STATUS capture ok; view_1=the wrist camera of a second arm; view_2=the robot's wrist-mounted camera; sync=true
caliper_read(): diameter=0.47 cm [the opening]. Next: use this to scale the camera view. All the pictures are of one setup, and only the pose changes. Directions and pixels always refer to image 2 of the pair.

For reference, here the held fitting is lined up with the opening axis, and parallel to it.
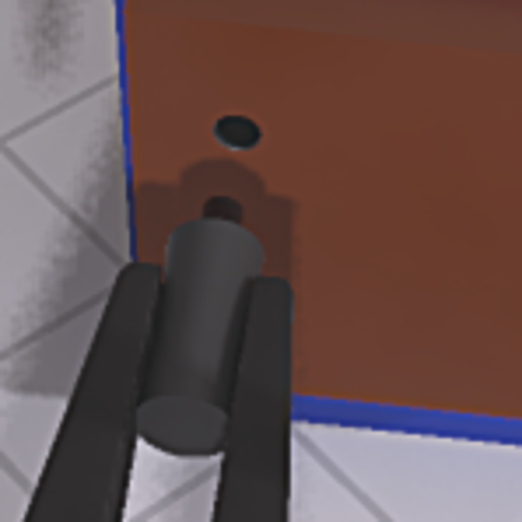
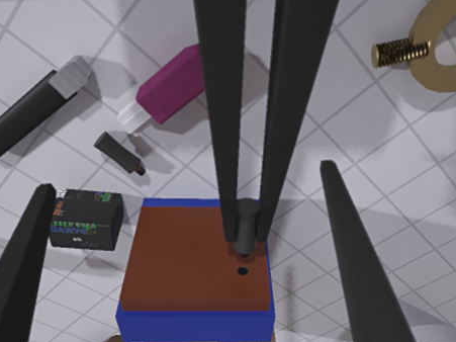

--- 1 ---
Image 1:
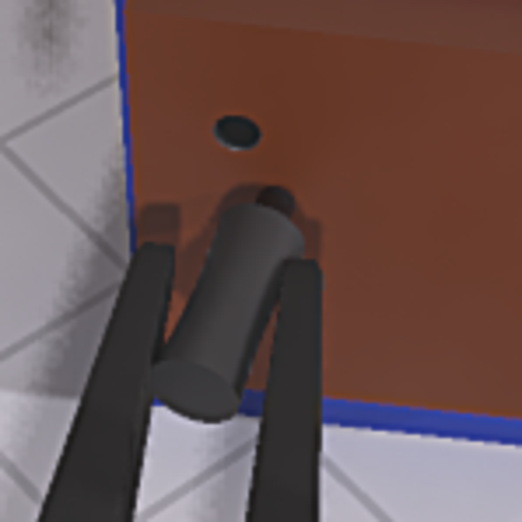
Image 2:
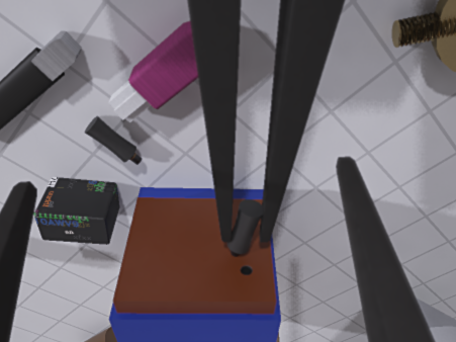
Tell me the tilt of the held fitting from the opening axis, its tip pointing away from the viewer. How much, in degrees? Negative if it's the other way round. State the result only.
-1
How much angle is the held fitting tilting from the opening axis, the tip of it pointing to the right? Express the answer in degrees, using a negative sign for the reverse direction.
-11
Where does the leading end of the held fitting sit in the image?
(235, 253)
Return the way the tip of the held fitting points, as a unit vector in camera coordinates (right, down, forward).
[-0.23, 0.67, 0.70]

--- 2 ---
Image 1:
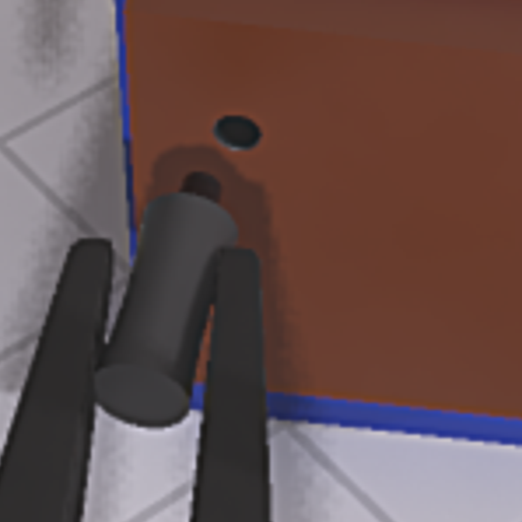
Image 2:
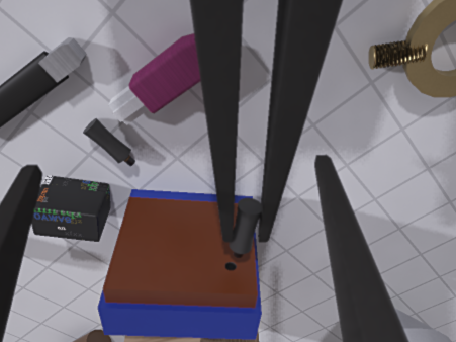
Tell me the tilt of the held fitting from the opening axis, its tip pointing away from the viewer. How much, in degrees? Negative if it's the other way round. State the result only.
-1
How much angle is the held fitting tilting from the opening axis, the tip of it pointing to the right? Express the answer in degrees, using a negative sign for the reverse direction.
-4
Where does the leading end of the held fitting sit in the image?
(237, 254)
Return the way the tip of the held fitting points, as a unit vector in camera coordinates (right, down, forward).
[-0.17, 0.72, 0.67]

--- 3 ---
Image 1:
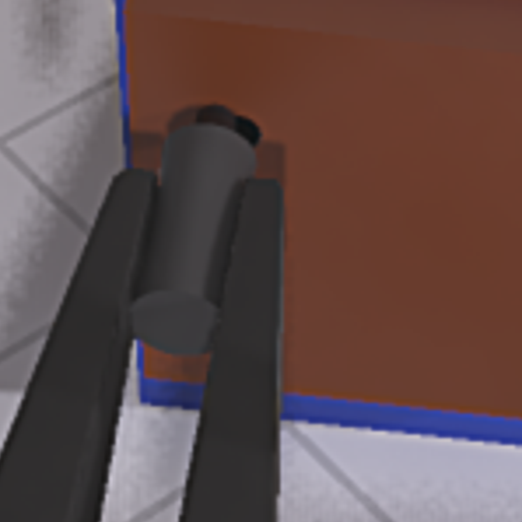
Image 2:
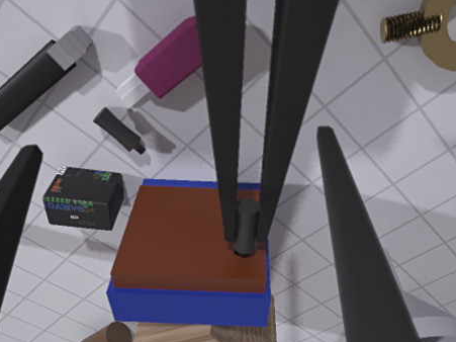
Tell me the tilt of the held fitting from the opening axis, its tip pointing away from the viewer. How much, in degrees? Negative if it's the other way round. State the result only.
0
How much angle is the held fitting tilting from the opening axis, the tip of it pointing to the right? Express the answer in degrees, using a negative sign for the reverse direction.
0
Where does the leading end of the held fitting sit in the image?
(244, 254)
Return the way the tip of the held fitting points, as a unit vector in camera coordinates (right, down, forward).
[-0.04, 0.73, 0.68]

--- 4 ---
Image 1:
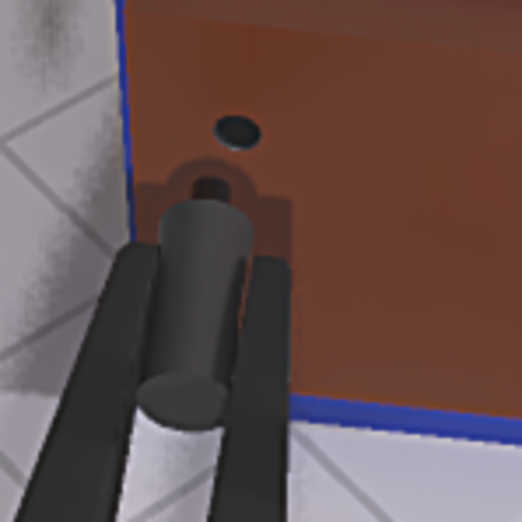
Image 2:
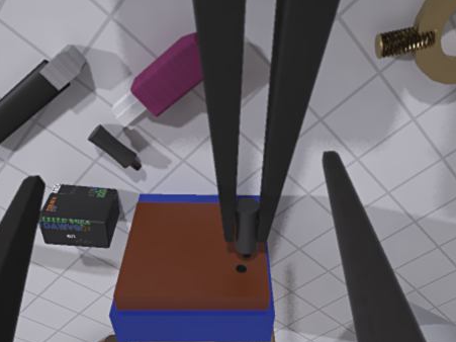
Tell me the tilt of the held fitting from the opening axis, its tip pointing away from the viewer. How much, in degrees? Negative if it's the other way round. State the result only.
-1
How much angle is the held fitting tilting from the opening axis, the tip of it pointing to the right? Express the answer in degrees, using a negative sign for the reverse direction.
3
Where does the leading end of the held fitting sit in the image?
(246, 254)
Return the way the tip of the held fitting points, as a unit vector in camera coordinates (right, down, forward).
[0.01, 0.74, 0.68]

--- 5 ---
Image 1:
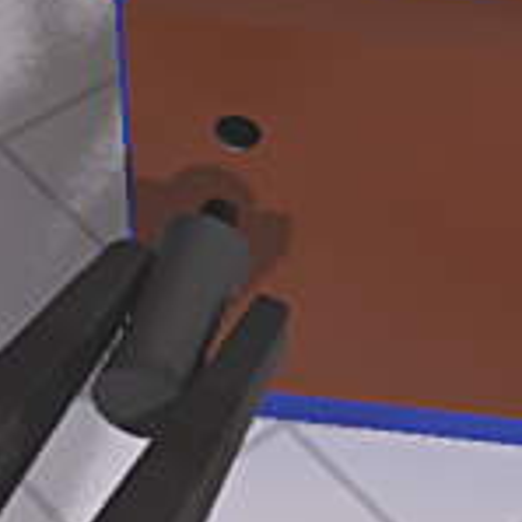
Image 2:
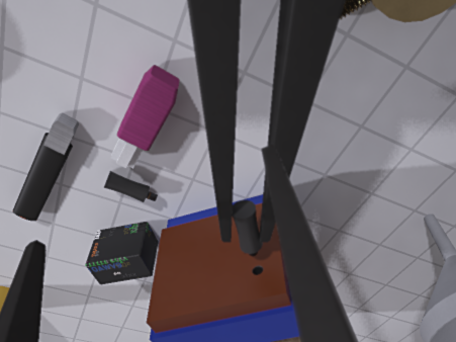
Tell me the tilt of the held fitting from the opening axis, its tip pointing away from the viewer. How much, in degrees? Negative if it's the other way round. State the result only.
7
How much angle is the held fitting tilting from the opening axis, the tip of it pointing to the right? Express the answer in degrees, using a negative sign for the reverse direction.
-7
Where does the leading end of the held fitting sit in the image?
(253, 252)
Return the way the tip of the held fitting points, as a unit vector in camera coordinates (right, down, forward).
[0.16, 0.65, 0.74]
